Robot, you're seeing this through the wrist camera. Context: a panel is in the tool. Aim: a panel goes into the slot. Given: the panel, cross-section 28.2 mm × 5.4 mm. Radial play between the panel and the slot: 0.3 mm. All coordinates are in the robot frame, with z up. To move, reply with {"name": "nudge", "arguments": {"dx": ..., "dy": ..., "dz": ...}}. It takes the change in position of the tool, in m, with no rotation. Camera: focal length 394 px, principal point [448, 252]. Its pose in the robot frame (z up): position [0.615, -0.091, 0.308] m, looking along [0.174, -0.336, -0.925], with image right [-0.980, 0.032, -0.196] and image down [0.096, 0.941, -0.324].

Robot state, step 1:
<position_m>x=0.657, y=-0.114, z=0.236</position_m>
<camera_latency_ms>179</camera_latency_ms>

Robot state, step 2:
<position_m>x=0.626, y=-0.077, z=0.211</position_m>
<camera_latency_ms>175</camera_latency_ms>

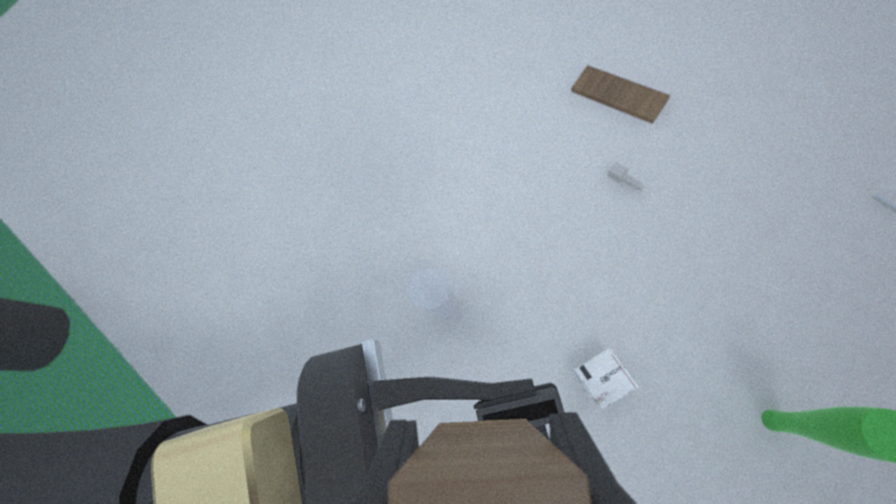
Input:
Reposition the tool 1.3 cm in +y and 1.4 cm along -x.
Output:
{"name": "nudge", "arguments": {"dx": -0.014, "dy": 0.013, "dz": 0.000}}
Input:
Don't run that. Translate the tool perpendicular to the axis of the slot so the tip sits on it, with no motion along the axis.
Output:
{"name": "nudge", "arguments": {"dx": -0.012, "dy": -0.001, "dz": 0.000}}
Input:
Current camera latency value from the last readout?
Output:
175 ms
